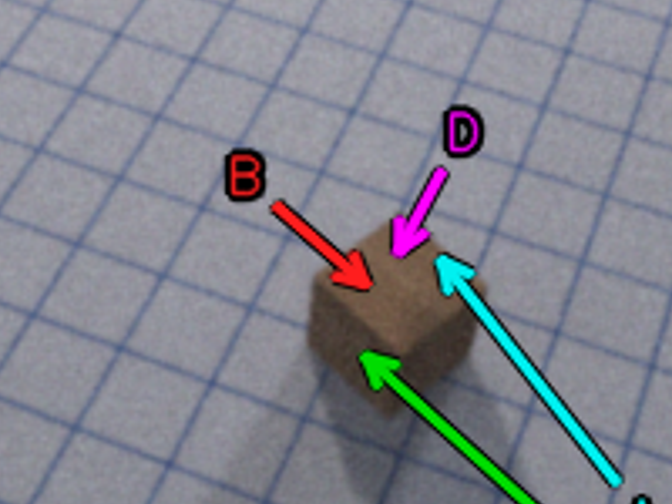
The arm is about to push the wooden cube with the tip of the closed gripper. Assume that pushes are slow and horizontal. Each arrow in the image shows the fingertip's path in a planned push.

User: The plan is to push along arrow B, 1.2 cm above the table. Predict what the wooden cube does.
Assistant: It slides along with almost no turn.
